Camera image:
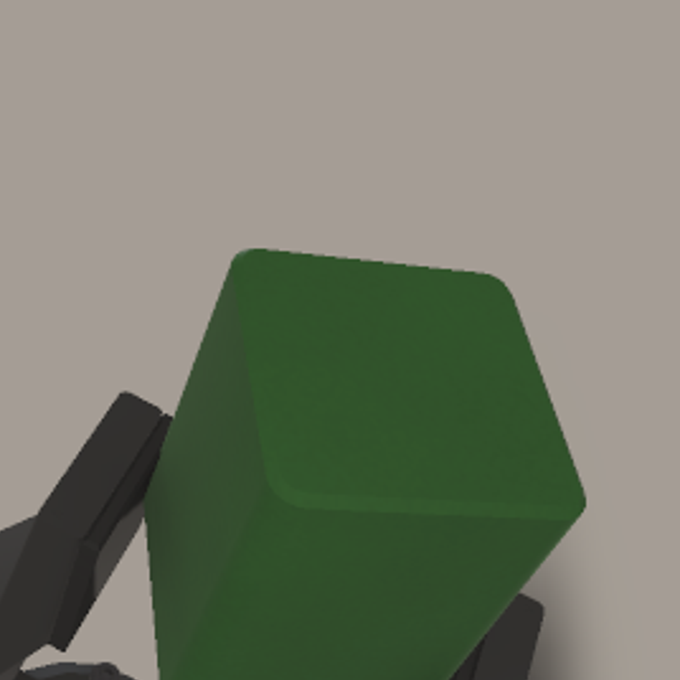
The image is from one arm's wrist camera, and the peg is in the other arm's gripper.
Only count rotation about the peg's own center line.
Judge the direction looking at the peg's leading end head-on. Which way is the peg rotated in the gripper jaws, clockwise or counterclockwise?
Counterclockwise
